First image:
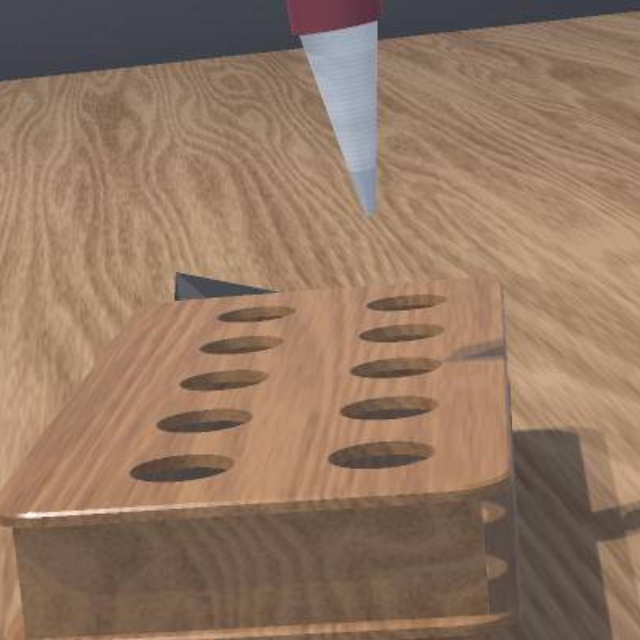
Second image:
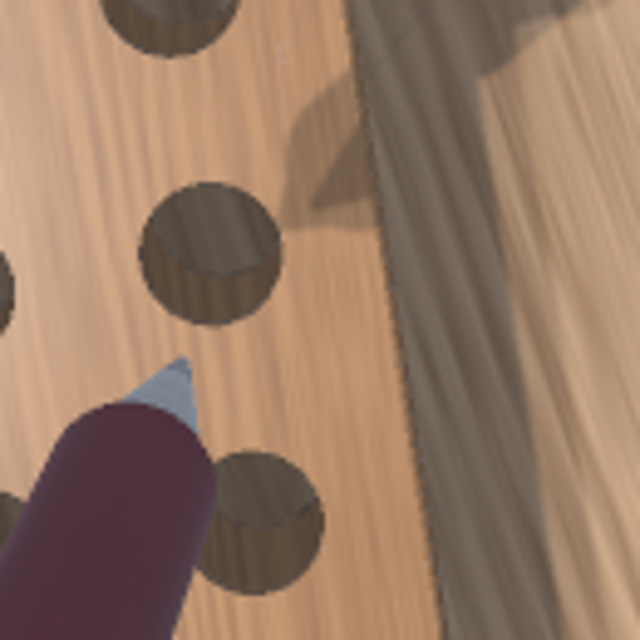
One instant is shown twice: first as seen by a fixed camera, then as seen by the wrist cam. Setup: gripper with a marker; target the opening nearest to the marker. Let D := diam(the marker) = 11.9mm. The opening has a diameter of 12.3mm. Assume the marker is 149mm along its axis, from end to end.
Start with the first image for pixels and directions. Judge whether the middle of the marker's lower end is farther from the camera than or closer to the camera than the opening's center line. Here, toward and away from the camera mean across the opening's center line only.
Closer
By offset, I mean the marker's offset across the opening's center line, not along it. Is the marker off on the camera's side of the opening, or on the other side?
the camera's side
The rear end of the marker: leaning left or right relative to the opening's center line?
Left
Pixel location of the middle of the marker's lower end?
[370, 215]
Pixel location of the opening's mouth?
[395, 367]
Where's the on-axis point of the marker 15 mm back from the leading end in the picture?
[351, 101]
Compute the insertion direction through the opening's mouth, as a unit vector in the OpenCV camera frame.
[0.11, 0.97, 0.23]
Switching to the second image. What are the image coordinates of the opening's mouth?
[210, 254]
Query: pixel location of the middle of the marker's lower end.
[182, 364]
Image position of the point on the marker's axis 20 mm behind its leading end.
[141, 460]
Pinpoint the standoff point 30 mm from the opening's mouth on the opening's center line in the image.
[189, 361]
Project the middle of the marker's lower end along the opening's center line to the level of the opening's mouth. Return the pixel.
[198, 288]
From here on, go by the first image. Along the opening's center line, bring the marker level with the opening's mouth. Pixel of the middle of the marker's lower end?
[383, 372]
